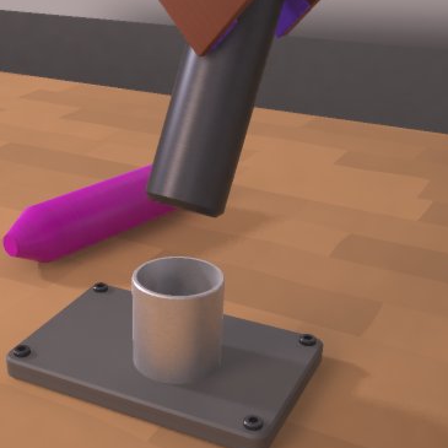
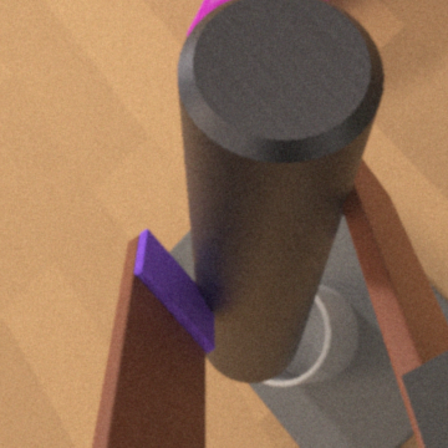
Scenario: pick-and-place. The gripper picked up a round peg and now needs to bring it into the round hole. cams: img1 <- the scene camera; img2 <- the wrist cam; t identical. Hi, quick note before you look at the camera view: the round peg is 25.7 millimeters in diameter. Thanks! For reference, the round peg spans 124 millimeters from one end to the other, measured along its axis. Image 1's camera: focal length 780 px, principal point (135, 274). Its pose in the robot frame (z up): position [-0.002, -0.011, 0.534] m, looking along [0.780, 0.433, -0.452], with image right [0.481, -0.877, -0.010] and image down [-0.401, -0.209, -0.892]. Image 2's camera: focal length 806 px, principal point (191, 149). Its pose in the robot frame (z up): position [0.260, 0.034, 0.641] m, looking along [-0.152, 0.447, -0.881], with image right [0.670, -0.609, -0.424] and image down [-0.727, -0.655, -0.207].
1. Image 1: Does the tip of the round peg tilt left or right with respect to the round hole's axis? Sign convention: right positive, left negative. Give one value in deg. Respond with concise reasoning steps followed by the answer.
Tip at (182, 208)
50 mm back along its center line: (226, 52)
If it were straight, that would be at (185, 45)
The difference has a component of 43.0 px right
At about 3.38 px/mm, that's 43.0 / 3.38 = 12.7 mm
Its back end leans asin(12.7 / 50) = 15° that way, so its tip points left
Final answer: -15
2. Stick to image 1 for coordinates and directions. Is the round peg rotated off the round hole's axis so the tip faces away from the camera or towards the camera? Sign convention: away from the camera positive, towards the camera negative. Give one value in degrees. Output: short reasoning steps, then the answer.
If it were straight, the round peg would be seen about 68° from end-on
It's seen about 91° from end-on
Its back end leans 91 - 68 = 23° away from the camera, so its tip points towards the camera
Final answer: -23
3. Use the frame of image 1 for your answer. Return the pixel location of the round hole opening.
(178, 275)
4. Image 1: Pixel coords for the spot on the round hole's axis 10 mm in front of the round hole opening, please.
(178, 248)
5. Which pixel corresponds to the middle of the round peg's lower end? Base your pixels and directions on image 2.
(249, 334)
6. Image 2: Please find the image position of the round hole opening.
(278, 331)
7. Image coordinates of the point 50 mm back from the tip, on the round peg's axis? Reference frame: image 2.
(257, 268)
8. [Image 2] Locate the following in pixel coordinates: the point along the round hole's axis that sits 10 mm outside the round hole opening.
(266, 330)
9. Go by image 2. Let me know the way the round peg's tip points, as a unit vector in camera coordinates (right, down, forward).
[0.03, 0.47, 0.88]
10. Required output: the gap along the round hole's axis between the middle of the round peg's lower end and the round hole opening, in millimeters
24.1 mm
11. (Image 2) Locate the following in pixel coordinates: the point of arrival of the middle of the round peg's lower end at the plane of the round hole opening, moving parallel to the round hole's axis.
(280, 334)
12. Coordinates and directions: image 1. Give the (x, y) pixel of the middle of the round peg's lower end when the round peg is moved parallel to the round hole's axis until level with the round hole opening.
(181, 277)
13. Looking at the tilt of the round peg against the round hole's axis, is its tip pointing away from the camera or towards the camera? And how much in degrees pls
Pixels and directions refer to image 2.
Away, 23 degrees
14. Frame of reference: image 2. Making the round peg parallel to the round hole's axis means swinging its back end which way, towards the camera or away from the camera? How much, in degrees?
Away, 23 degrees
